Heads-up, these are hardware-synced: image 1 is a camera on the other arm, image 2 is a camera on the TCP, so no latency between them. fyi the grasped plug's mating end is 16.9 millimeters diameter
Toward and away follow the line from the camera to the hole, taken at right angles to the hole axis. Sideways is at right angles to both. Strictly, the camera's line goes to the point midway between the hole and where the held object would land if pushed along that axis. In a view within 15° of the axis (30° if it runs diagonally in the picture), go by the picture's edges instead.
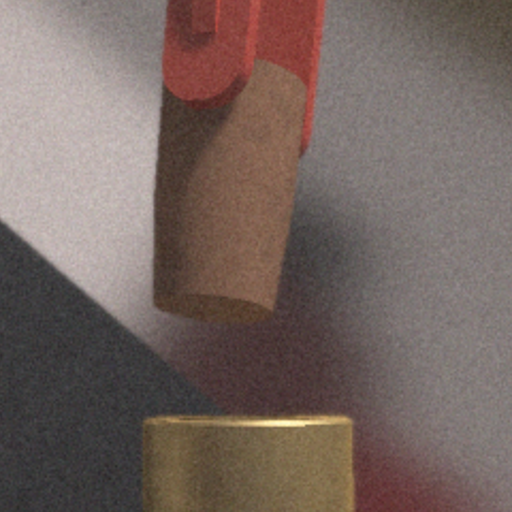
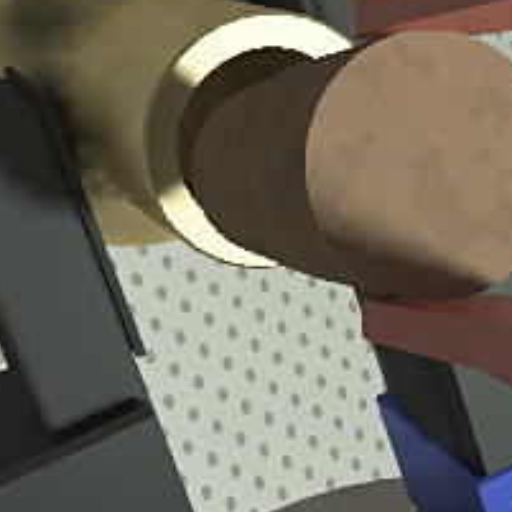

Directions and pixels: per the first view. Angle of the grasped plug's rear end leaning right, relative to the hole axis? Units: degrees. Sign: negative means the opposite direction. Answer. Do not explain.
5
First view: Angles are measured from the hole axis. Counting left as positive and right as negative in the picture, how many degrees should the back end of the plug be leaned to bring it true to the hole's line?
5°
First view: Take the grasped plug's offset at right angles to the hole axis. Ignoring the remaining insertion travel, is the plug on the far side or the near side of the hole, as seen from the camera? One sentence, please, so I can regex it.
It is on the far side.
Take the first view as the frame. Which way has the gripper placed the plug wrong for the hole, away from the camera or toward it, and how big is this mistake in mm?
Away from the camera, 1.4 mm.
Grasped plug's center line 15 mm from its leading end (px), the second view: (348, 167)
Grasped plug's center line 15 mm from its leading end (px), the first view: (224, 188)
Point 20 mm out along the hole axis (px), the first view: (247, 245)
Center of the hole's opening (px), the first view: (247, 418)
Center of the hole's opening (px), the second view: (268, 141)
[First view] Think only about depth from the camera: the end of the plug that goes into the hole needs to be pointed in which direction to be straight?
Away from the camera
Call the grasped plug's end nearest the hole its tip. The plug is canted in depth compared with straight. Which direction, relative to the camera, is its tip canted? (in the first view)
Toward the camera
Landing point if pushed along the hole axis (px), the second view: (223, 146)
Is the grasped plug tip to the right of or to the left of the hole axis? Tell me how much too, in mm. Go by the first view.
Left, 4.0 mm
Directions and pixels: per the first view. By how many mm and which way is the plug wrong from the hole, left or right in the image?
4.0 mm left
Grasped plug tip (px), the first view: (212, 309)
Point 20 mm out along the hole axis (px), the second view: (356, 180)
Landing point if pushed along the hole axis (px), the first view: (212, 418)
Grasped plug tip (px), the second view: (272, 170)
